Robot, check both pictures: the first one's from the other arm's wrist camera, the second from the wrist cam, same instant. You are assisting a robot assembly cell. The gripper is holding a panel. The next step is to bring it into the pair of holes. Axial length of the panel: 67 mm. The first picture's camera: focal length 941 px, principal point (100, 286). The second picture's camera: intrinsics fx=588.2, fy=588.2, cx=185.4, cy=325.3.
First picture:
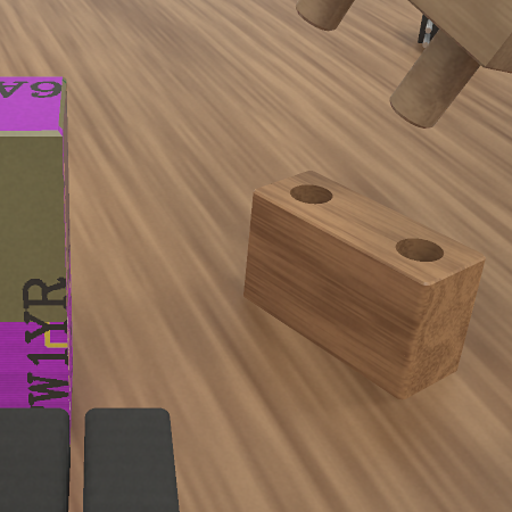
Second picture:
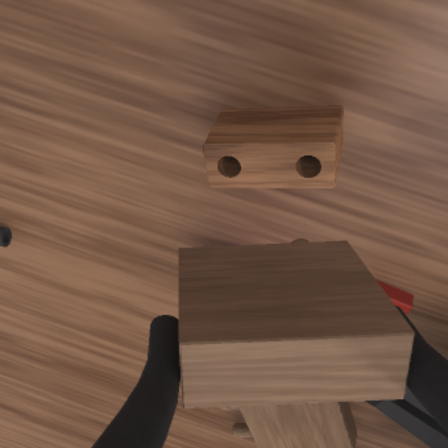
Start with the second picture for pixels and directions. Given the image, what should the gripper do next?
Tilt the panel's rear end 12° left and 22° to the far side, pivoting on its tip. Turn it 5° counterclockwise, as seen from its rear end. Shift the panel 4.9 mm left and 8.4 mm to the near side. Then slide it straight in.
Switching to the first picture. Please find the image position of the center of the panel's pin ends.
(359, 64)
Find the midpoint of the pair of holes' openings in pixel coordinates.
(362, 220)
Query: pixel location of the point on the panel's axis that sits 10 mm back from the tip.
(396, 10)
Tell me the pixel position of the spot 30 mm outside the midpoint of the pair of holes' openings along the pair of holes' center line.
(389, 63)
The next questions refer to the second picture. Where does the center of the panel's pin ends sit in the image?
(255, 252)
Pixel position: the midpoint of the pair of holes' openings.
(267, 166)
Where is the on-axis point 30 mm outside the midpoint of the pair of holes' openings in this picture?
(248, 221)
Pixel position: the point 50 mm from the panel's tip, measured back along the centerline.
(281, 332)
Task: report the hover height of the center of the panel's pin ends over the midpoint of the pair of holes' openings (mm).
32.1 mm
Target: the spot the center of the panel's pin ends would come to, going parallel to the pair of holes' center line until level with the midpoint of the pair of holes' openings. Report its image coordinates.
(275, 192)
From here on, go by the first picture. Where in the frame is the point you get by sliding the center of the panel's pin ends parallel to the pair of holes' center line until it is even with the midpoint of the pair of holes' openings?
(333, 239)
